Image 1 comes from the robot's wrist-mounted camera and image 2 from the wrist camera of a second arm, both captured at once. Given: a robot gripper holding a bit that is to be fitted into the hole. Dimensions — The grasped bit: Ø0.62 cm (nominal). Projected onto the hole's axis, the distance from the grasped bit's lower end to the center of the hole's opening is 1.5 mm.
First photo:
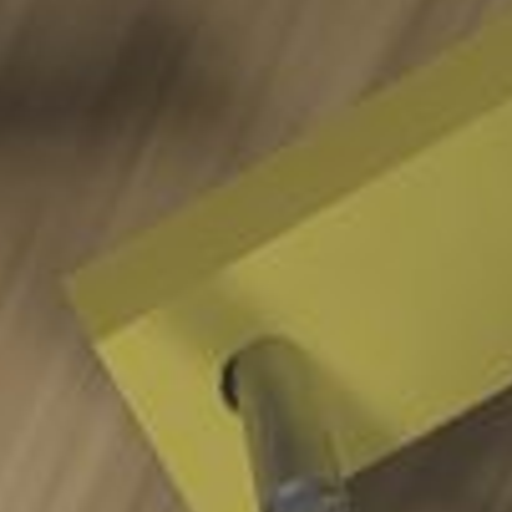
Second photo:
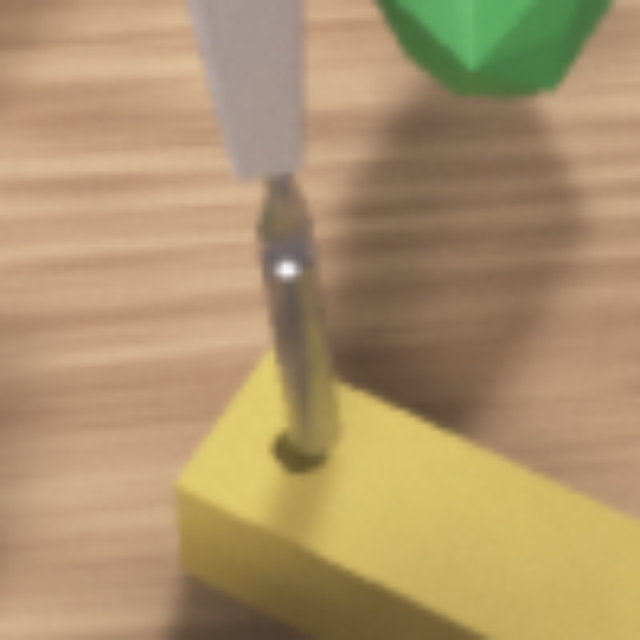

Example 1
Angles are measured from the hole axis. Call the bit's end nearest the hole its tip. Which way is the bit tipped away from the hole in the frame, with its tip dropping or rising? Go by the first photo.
rising
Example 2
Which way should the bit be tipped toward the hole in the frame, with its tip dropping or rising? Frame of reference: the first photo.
dropping
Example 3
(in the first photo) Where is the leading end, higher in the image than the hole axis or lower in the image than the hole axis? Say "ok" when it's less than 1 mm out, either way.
higher
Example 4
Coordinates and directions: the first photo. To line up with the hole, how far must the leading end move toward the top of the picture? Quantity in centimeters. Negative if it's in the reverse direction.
-0.18
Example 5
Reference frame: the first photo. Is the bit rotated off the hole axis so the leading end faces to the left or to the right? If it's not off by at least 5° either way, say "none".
right
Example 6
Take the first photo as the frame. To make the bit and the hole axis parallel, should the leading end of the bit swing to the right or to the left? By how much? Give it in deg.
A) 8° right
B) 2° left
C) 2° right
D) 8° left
D
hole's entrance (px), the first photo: [260, 383]
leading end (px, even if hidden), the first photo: [270, 368]
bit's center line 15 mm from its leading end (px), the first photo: [287, 436]
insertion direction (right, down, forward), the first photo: [-0.04, -0.39, 0.92]
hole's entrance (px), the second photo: [300, 448]
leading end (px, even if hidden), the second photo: [315, 437]
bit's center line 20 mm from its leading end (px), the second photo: [298, 320]
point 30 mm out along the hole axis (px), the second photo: [299, 290]
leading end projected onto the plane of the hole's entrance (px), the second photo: [315, 444]
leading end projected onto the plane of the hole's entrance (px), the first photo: [266, 362]
